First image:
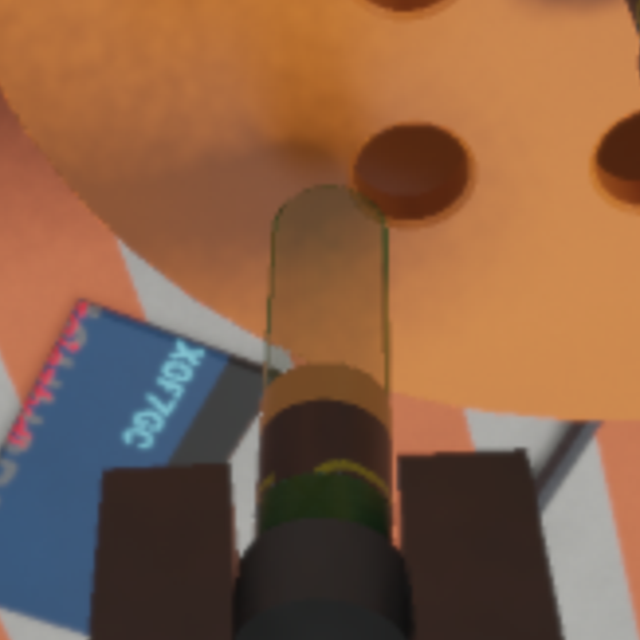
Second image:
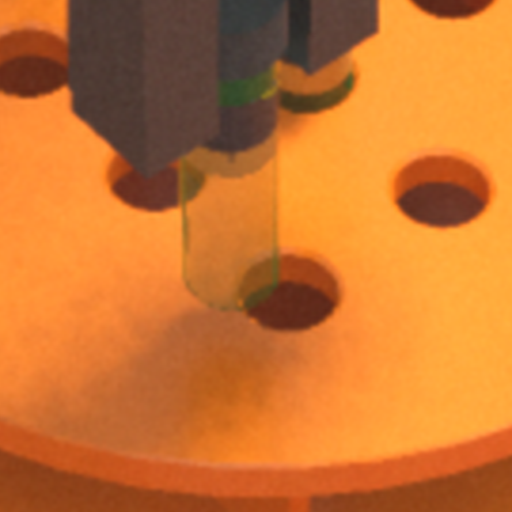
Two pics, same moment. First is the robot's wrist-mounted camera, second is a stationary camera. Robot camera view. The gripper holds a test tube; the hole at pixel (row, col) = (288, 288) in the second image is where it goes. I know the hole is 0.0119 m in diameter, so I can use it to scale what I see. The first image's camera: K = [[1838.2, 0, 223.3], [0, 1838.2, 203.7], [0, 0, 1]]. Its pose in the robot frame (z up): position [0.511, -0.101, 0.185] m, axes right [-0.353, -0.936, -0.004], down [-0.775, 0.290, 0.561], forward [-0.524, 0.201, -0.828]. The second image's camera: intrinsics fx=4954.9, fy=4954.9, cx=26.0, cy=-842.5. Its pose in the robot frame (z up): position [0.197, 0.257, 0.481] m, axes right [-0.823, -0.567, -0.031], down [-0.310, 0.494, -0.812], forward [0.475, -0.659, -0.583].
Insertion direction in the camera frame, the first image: [0.00, -0.56, 0.83]
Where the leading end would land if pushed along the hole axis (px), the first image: (326, 178)
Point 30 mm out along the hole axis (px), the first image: (439, 362)
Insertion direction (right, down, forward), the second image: [0.03, 0.81, 0.58]
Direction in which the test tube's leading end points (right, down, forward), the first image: [0.06, -0.62, 0.78]

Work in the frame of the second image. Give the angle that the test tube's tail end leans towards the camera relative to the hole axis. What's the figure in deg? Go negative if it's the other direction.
5

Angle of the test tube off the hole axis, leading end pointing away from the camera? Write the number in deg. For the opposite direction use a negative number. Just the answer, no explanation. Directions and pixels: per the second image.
5
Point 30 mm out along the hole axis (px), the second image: (289, 111)
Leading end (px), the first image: (330, 226)
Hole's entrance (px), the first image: (412, 176)
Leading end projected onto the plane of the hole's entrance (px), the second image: (231, 324)
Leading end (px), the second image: (231, 275)
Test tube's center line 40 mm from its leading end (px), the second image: (228, 56)
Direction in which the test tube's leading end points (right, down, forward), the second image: [0.04, 0.76, 0.65]
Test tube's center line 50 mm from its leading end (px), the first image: (321, 634)

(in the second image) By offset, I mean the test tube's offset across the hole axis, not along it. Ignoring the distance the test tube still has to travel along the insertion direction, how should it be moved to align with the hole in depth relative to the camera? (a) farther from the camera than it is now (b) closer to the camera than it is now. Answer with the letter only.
a

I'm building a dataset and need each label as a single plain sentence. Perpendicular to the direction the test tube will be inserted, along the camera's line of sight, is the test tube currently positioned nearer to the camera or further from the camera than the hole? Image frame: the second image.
It is positioned nearer to the camera.

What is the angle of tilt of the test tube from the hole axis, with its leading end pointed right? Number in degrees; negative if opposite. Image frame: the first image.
4

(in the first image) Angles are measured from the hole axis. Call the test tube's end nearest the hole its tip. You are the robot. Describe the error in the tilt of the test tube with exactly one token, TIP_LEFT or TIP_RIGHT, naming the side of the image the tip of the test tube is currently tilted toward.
TIP_RIGHT
